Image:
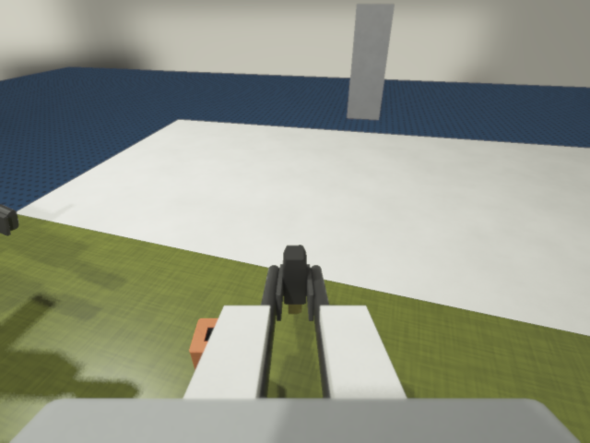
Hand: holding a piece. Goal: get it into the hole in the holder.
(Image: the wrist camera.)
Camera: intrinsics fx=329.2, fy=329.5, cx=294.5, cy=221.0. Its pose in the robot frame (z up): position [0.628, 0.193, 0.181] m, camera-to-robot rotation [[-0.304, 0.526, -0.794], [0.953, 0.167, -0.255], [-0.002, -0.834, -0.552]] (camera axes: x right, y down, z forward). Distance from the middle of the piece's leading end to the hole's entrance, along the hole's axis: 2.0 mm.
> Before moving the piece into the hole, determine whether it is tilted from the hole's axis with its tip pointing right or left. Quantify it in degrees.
right, 1°

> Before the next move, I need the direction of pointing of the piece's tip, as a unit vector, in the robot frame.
[-0.09, -0.03, -1.00]

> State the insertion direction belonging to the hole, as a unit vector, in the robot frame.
[0.00, 0.00, -1.00]

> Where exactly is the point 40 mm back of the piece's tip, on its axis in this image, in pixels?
(294, 255)

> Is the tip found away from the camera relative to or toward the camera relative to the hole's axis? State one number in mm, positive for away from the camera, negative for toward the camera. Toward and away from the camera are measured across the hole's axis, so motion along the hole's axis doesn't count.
7.5

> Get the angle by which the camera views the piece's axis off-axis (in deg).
36°

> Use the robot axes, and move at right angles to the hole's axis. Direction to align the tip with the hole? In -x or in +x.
+x

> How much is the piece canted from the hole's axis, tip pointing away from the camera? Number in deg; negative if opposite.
5

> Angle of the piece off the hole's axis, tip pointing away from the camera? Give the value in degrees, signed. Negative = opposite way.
5

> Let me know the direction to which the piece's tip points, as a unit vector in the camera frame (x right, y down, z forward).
[0.00, 0.78, 0.63]

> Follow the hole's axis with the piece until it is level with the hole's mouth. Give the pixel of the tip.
(295, 310)

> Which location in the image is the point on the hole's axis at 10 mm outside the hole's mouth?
(210, 321)

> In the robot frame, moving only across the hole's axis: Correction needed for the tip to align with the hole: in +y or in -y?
-y

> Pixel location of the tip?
(295, 308)

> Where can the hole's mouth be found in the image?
(213, 334)

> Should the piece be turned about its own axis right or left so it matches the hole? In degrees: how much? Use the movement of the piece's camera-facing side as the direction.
0°

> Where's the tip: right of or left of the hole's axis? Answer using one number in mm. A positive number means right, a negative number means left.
43.7

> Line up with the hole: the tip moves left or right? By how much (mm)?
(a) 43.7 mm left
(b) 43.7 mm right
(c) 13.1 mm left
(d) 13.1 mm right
a

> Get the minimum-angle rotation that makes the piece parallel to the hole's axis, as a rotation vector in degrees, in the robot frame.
[2, -5, 0]
